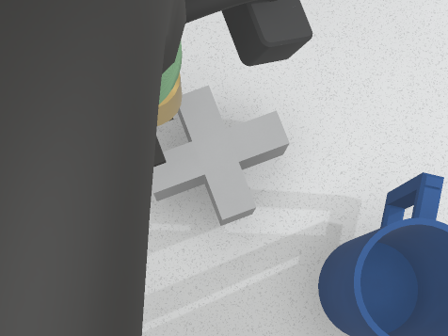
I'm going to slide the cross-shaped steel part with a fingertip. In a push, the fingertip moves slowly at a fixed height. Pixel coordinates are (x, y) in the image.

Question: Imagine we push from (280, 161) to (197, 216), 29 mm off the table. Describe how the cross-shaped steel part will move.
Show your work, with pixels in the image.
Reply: In the image, it goes mostly left.
The center of mass is at (214, 157). Projected to the push's height, it's at (215, 153).
The push's line passes below the center of mass.
Pushing left, below the center of mass, turns it clockwise.
Answer: It slides, and turns clockwise by about 45° (seen from above).
